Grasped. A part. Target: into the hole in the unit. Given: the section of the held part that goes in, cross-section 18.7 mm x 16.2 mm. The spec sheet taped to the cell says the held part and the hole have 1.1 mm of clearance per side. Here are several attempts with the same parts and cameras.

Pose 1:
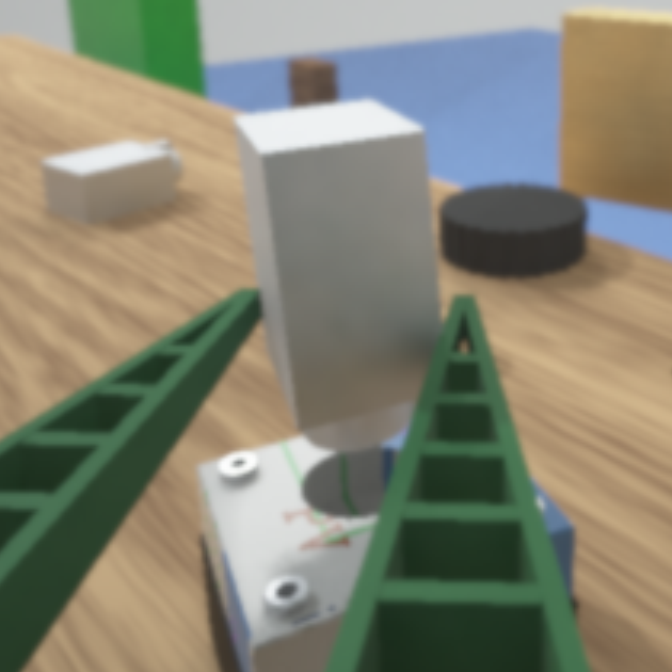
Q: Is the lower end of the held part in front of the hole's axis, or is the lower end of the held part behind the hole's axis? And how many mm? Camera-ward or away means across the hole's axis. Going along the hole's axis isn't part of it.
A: In front, 3 mm

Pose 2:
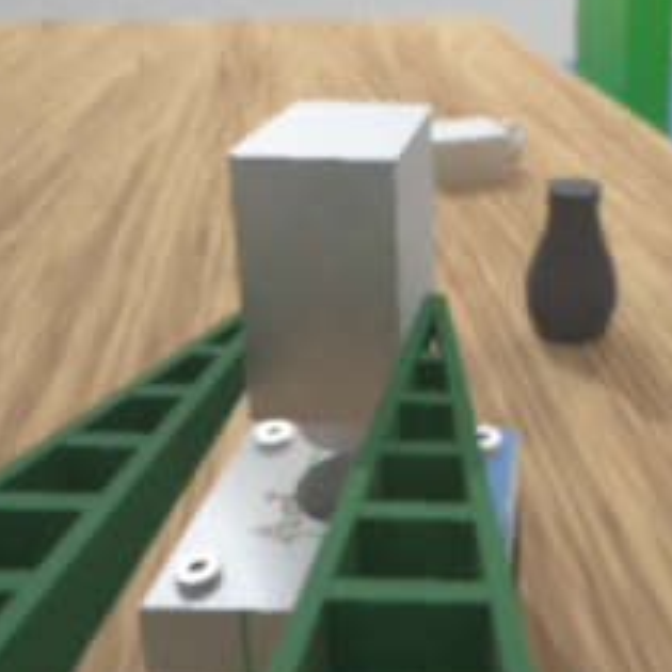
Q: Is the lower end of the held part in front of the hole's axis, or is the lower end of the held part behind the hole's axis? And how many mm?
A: 0 mm
